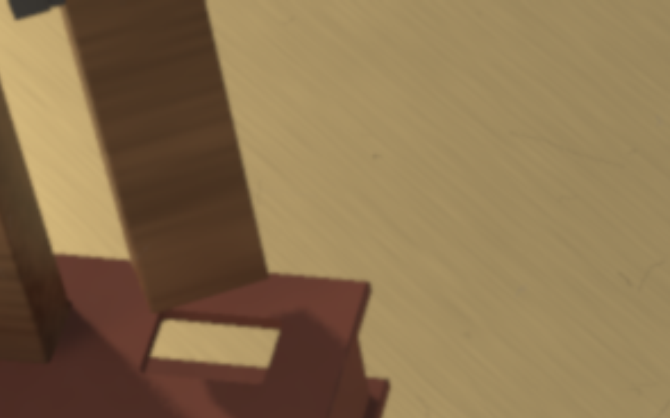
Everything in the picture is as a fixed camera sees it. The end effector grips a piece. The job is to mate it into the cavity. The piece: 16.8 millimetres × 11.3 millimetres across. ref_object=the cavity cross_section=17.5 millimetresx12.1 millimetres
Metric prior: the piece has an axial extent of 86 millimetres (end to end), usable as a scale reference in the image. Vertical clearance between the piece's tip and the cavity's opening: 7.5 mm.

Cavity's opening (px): (210, 346)
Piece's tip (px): (200, 272)
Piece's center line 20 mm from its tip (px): (174, 168)
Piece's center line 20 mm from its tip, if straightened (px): (174, 168)
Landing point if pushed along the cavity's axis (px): (210, 310)
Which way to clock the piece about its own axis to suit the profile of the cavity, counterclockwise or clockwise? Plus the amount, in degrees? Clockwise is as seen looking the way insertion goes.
30° clockwise
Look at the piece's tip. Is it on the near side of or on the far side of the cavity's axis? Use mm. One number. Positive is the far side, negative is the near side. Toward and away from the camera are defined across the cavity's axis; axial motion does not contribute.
6.7
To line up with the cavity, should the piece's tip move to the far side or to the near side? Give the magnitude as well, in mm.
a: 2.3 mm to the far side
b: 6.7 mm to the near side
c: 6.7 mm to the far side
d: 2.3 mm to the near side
b
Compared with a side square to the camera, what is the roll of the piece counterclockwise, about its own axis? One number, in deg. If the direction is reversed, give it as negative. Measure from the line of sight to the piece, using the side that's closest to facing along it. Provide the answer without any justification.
6
